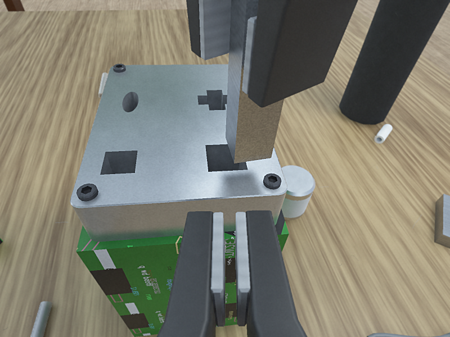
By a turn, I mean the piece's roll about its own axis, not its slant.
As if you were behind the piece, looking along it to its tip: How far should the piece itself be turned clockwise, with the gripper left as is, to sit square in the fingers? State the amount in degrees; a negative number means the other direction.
-22
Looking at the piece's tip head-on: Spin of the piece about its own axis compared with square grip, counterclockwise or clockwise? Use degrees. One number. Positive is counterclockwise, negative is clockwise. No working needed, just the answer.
+22
